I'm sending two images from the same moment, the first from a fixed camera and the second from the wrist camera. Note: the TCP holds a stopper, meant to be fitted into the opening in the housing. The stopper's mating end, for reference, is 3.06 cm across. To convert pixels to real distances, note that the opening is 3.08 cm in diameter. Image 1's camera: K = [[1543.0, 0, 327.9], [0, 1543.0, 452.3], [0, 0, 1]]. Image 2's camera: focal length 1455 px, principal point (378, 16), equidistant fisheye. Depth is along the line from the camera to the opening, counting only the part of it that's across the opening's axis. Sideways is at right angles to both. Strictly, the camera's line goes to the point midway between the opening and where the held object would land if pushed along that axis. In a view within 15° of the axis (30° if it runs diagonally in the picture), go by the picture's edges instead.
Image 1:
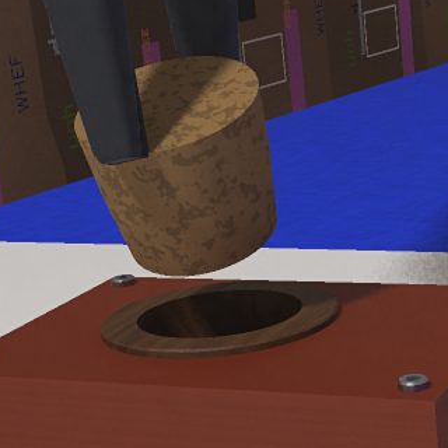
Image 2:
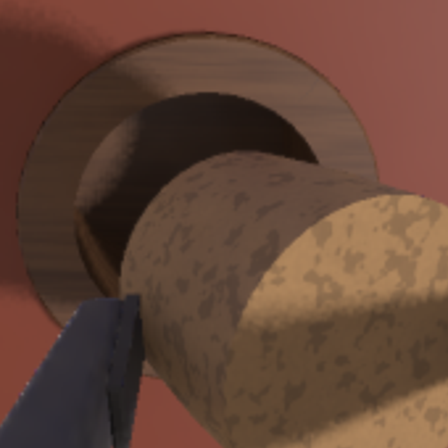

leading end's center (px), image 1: (203, 232)
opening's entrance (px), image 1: (219, 312)
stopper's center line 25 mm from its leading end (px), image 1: (168, 110)
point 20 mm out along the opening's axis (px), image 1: (206, 206)
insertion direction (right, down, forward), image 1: [0.09, 0.93, 0.36]
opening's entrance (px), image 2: (202, 216)
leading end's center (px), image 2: (230, 270)
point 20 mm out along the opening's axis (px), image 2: (231, 279)
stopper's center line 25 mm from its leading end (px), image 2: (362, 351)
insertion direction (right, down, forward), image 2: [-0.26, -0.21, 0.94]
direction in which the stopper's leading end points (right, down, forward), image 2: [-0.58, -0.17, 0.79]
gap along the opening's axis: 15.4 mm
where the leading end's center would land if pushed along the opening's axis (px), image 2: (208, 223)
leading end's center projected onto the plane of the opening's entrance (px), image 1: (213, 313)
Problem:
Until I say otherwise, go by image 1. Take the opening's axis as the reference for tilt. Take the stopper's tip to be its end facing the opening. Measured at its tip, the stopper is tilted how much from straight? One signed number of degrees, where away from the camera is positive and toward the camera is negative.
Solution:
+19°
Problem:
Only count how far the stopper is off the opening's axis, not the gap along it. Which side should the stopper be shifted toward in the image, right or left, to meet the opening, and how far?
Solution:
Right, 1.1 mm
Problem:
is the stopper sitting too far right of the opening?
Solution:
no
